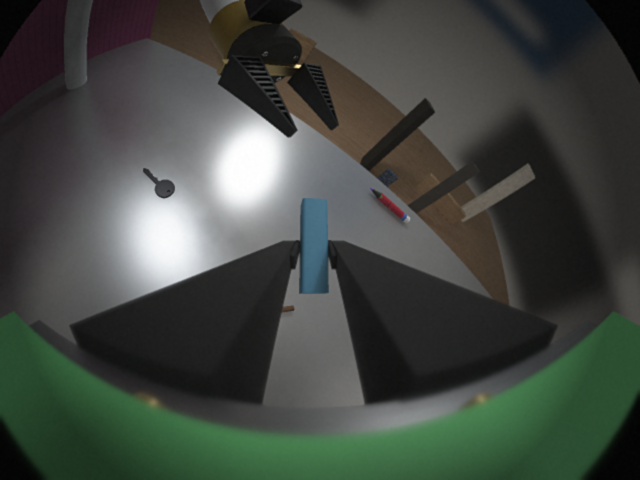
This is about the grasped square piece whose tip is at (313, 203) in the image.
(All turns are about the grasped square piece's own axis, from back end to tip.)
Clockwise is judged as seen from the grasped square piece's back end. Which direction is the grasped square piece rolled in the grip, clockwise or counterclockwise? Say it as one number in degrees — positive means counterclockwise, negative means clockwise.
-9
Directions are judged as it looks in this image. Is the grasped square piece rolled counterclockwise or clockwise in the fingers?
Clockwise
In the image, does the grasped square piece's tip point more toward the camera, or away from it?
Away
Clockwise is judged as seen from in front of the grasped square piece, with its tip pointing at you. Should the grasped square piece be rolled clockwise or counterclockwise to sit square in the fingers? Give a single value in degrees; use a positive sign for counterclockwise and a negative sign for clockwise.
-9
